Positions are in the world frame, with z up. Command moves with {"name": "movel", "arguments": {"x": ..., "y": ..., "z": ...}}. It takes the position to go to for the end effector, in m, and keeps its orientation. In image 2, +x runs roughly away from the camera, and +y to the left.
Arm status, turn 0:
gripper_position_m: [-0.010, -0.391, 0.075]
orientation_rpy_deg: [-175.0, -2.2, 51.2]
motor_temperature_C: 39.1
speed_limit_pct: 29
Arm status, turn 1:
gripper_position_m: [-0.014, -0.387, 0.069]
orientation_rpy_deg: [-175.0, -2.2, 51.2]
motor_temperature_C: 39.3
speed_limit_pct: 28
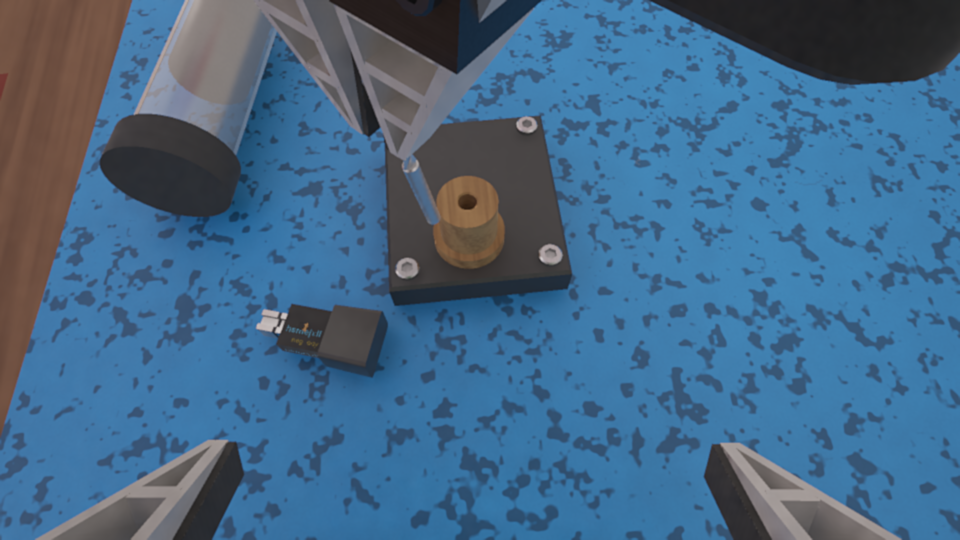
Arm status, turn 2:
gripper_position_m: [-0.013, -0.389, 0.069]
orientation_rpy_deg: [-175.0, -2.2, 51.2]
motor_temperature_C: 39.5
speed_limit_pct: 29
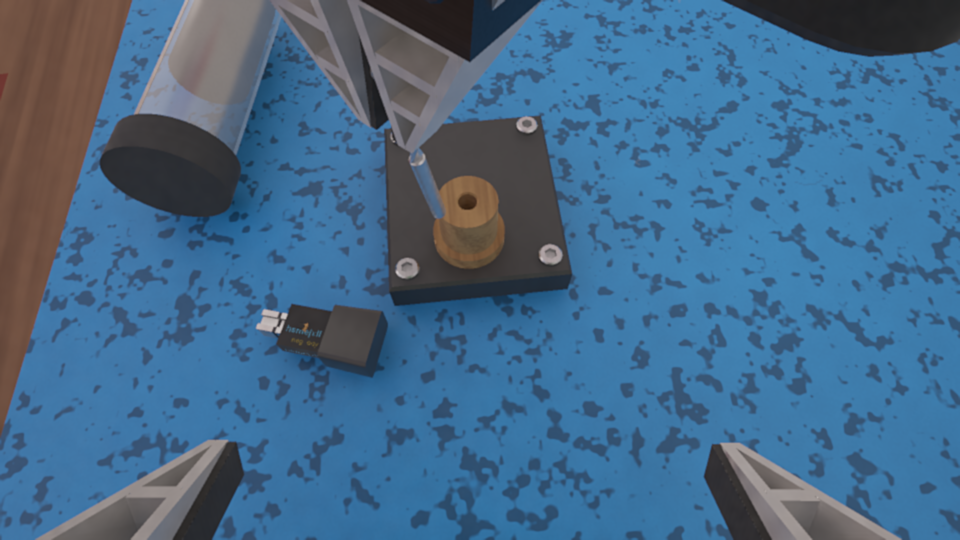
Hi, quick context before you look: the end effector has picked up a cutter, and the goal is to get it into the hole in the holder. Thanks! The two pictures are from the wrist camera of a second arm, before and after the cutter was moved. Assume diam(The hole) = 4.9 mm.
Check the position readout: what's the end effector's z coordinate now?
0.069 m
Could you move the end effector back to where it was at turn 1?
{"name": "movel", "arguments": {"x": -0.014, "y": -0.387, "z": 0.069}}
